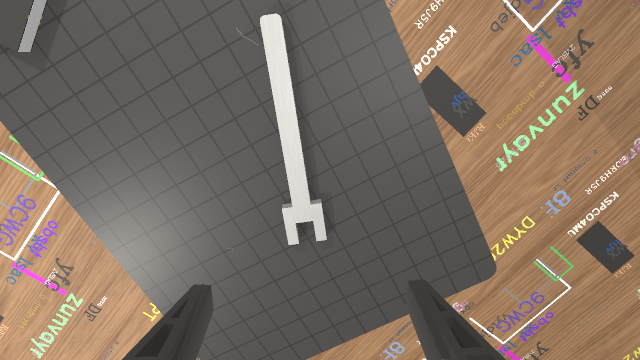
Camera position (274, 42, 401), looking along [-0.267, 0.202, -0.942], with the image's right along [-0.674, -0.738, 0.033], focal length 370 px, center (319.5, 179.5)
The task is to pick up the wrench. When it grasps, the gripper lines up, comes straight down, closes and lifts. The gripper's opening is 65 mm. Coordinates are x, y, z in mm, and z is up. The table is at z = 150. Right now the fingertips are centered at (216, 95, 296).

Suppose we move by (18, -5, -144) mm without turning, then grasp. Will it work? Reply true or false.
true
